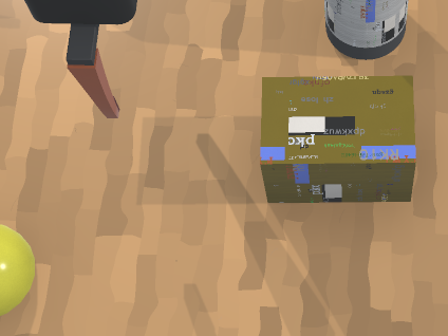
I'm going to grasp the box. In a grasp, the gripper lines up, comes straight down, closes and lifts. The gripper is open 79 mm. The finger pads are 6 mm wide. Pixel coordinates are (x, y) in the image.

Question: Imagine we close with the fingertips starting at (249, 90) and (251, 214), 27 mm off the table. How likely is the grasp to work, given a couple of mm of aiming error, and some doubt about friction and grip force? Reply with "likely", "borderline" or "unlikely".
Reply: unlikely
